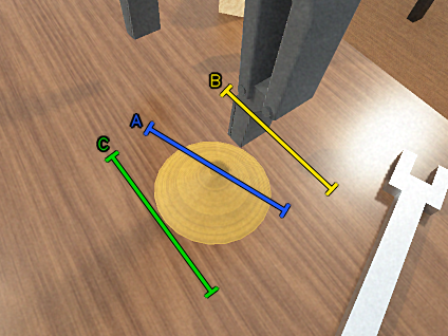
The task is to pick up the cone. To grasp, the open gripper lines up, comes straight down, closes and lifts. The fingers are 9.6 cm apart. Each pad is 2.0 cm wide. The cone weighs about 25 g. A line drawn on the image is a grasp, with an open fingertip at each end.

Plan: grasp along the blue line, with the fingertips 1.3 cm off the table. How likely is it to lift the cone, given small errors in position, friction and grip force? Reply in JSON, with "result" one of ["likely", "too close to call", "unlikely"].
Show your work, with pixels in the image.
Open fingertips: (149, 128) and (285, 210)
Way in: clear.
The fingers overlap it by 0.7 cm from their tips.
They meet a corner or a slope.
That's too steep for friction to hold.
Answer: {"result": "unlikely"}
